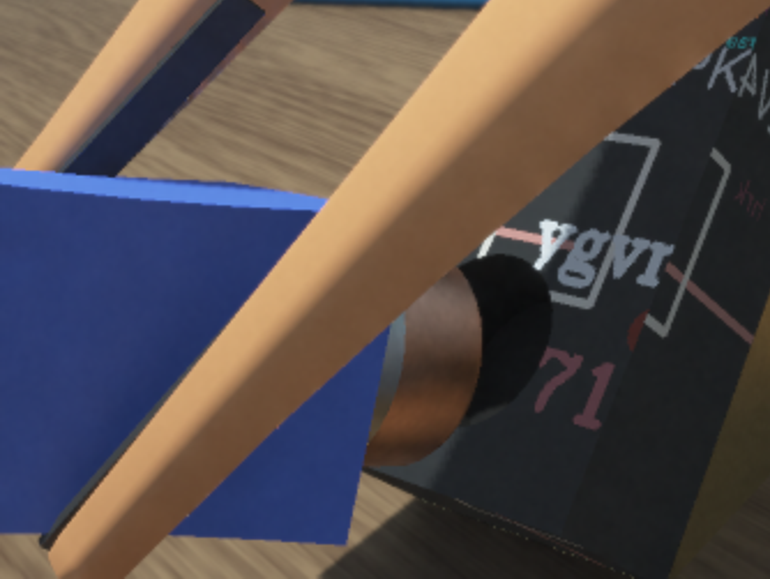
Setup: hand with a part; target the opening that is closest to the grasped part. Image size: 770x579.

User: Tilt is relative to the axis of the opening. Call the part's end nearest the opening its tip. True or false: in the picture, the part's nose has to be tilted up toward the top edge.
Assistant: False

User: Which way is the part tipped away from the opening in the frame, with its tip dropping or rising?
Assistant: rising

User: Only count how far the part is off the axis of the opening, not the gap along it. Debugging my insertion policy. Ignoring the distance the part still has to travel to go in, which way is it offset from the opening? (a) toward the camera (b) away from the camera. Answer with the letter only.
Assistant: a

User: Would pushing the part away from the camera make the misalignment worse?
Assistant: No

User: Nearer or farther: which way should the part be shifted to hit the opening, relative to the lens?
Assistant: Farther

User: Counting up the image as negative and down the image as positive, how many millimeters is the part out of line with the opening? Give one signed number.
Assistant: +5 mm

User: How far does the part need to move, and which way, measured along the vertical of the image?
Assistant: 5 mm toward the top

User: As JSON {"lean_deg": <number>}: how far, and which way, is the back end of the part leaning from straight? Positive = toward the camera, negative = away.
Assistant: {"lean_deg": -3}

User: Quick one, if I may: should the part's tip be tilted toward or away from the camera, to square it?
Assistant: Away

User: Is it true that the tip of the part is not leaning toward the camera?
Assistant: No
